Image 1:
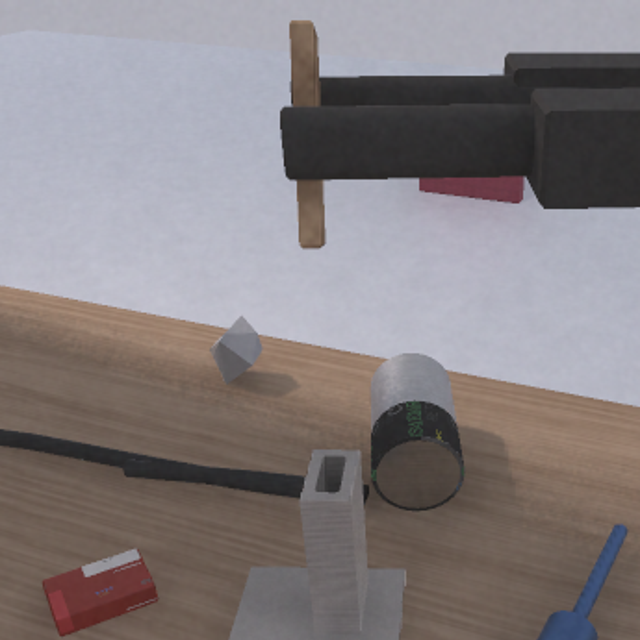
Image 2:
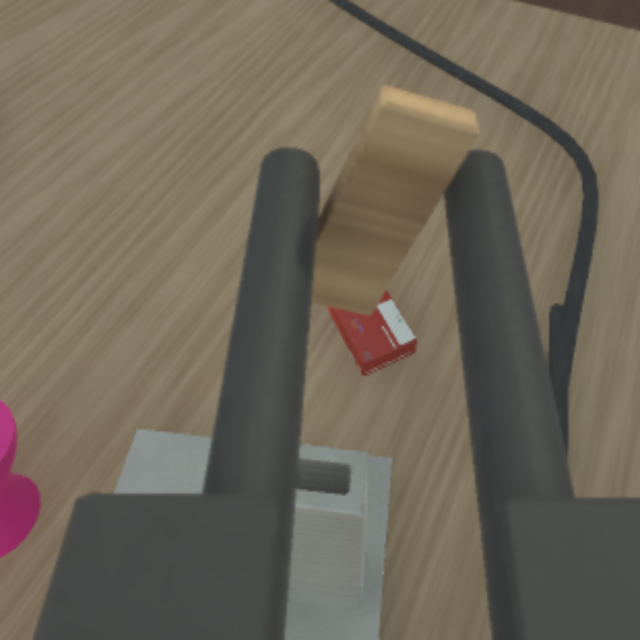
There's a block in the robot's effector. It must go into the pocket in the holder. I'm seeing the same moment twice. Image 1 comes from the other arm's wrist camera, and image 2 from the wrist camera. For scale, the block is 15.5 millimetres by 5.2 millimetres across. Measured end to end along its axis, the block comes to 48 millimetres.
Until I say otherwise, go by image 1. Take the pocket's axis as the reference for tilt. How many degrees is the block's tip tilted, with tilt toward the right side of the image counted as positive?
-2.7°
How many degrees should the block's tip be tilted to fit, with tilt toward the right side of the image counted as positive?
2.7°
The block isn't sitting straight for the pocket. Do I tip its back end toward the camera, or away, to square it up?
Toward
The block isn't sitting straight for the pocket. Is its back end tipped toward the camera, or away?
Away
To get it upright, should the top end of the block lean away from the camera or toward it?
toward
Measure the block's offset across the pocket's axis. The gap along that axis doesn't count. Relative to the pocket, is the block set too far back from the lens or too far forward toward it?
Too far back from the lens, 4.6 mm.
